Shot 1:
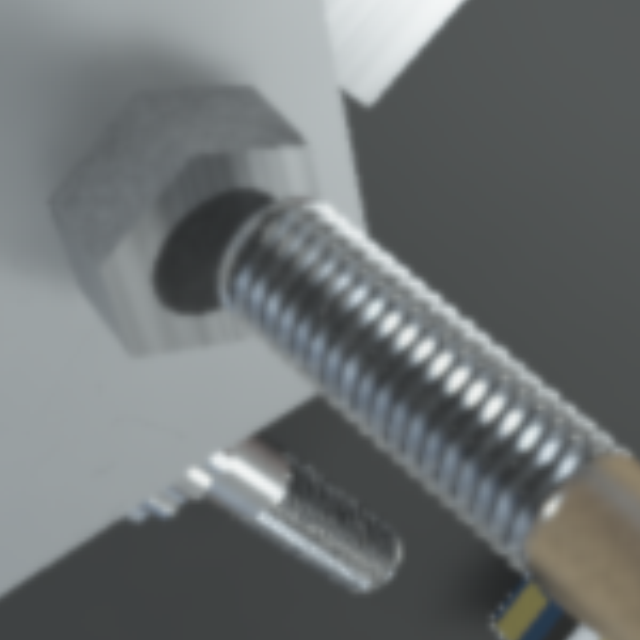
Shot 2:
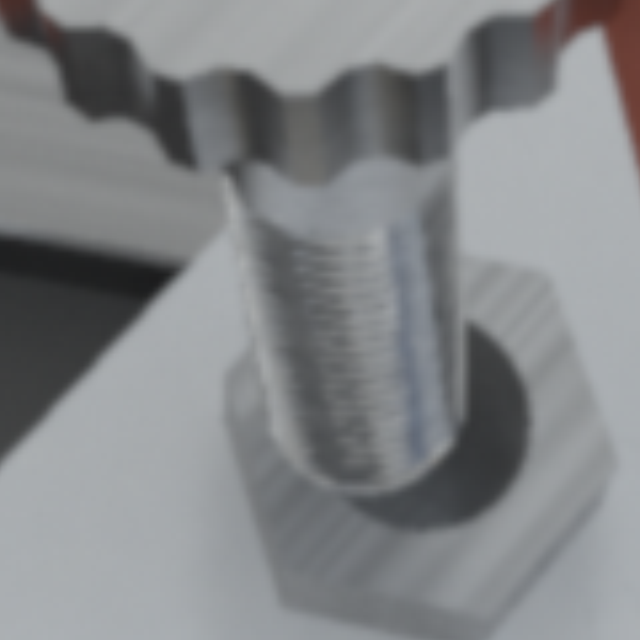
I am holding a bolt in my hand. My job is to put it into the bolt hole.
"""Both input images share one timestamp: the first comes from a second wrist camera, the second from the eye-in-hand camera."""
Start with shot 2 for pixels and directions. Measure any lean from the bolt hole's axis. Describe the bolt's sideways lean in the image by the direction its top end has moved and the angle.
Left, 5°
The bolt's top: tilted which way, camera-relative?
Away from the camera.
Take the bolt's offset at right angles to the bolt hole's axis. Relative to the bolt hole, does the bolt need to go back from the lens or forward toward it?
Back from the lens, 1.0 mm.
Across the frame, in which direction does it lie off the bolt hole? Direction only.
left
